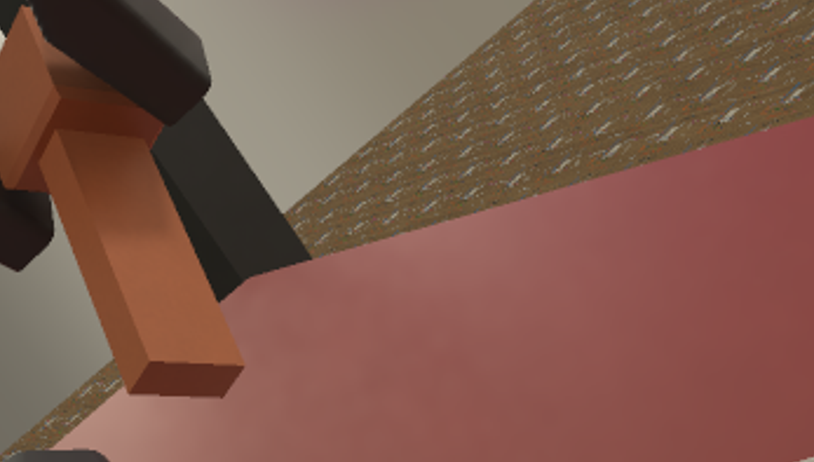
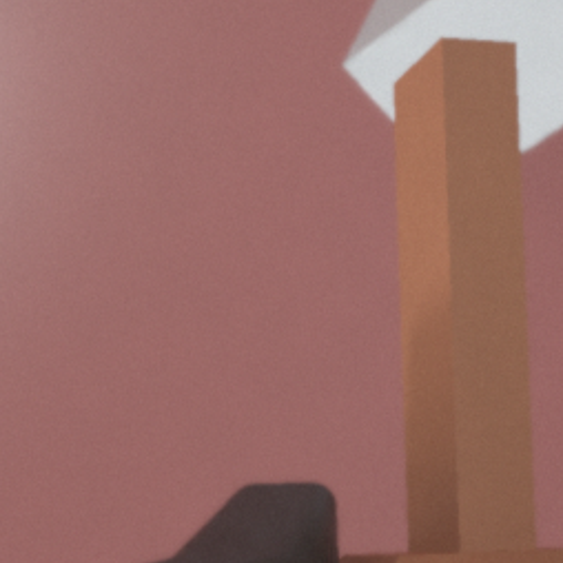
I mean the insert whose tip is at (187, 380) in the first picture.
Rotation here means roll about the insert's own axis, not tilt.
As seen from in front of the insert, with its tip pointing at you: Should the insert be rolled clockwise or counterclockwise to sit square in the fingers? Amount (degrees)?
Clockwise, 19 deg
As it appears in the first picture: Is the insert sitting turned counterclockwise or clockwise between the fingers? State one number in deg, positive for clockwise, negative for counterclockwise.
-19
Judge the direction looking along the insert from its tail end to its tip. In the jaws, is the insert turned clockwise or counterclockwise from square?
Clockwise
